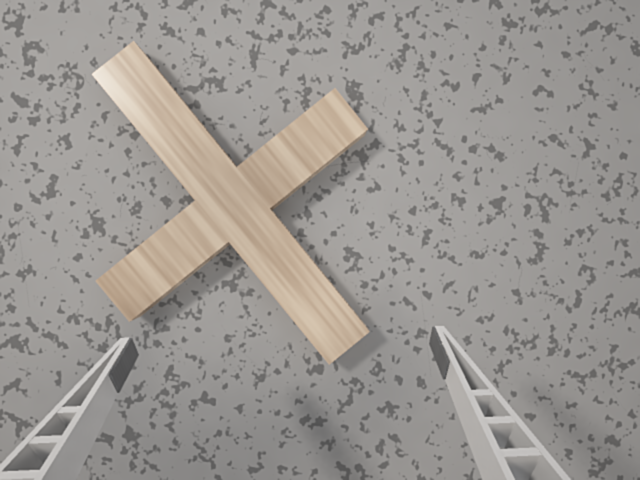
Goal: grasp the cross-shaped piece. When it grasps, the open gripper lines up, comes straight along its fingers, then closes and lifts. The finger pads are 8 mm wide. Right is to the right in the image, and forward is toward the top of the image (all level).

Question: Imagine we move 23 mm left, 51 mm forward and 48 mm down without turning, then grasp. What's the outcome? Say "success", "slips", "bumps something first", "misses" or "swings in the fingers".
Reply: success

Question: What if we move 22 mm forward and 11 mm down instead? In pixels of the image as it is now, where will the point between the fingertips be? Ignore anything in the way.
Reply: (286, 267)

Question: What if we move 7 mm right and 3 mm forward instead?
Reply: (307, 329)
